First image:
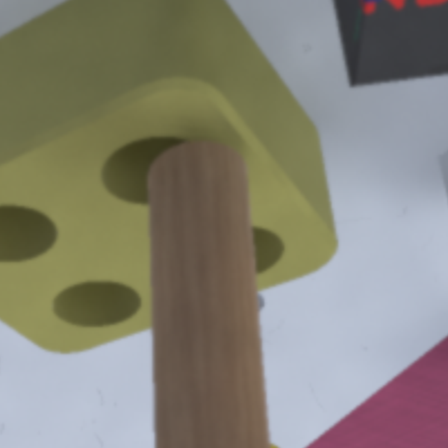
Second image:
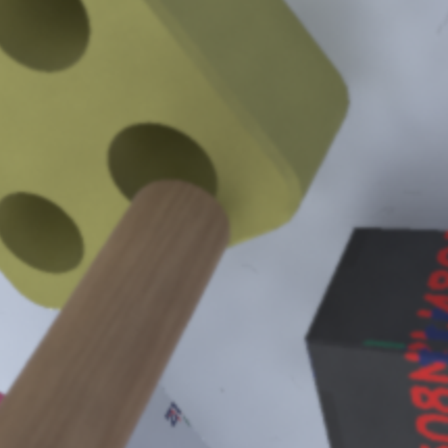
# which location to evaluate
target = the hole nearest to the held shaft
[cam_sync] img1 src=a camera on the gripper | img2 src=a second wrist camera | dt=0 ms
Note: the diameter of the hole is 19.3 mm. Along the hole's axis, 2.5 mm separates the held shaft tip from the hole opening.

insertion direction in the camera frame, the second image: [0.51, -0.59, 0.62]
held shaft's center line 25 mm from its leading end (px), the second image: (128, 312)
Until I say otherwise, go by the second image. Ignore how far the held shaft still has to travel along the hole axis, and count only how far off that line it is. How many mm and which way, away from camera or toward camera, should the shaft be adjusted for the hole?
3.5 mm toward the camera.
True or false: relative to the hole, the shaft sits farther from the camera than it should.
True
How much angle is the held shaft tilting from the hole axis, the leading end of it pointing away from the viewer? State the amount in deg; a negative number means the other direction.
4.3
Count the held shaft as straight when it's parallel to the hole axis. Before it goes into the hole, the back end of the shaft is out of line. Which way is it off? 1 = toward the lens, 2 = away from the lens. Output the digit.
1
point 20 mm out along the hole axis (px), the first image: (163, 266)
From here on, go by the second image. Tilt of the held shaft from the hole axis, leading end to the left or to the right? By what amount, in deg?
1.3° left
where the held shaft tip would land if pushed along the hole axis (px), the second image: (188, 208)
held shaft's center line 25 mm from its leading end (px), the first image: (203, 285)
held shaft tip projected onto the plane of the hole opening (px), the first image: (195, 156)
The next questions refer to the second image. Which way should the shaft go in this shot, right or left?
It should go left.
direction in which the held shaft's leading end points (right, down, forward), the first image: [0.05, -0.86, 0.50]
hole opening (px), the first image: (155, 172)
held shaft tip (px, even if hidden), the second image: (182, 217)
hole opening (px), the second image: (160, 172)
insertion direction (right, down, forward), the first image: [0.00, -0.89, 0.45]
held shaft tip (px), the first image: (196, 167)
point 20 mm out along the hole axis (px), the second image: (109, 246)
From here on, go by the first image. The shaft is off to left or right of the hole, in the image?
Right
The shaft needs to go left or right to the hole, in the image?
Left
